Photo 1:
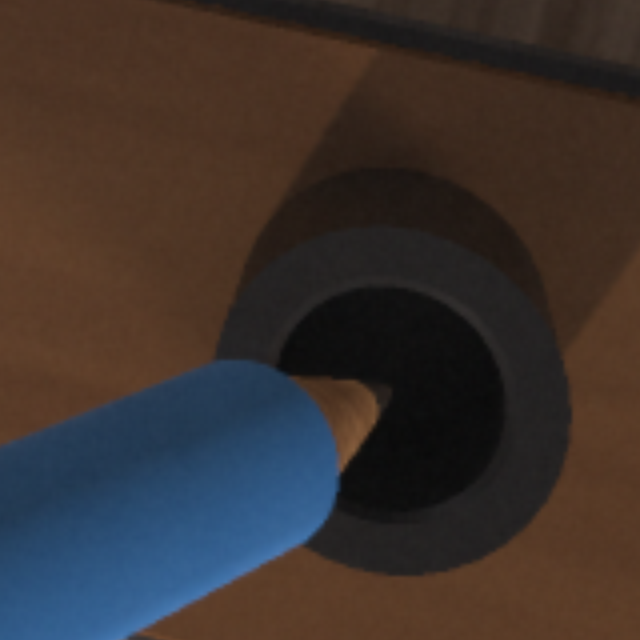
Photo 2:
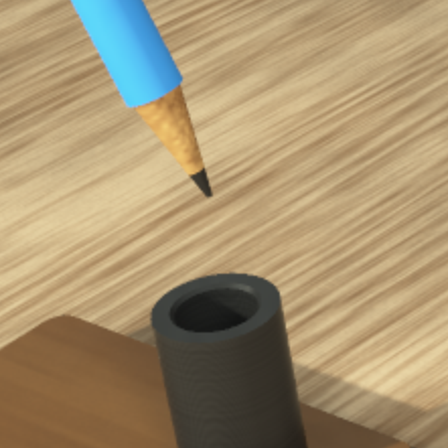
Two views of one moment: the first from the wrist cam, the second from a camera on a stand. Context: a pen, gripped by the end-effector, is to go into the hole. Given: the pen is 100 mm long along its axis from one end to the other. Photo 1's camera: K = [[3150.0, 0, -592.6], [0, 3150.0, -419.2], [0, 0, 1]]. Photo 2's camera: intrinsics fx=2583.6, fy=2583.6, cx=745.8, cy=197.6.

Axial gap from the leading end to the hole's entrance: 17.4 mm
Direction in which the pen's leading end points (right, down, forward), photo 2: [0.37, 0.85, 0.36]
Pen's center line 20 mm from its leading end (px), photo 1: [228, 464]
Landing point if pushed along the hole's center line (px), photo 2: [228, 295]
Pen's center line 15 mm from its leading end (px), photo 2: [163, 108]
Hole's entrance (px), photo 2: [215, 307]
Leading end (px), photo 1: [384, 392]
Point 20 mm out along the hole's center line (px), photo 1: [385, 473]
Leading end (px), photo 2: [209, 196]
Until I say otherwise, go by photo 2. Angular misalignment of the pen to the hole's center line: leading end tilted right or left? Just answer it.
Right
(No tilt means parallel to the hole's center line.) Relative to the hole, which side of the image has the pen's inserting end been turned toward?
Right
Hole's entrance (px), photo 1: [388, 400]
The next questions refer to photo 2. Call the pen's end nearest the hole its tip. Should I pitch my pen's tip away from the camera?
Yes.
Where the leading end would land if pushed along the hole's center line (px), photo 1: [387, 335]
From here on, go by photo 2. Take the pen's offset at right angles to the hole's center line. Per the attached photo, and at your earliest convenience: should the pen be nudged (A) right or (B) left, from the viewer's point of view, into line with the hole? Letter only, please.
B
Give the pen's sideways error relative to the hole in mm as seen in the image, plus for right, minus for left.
+2.2 mm
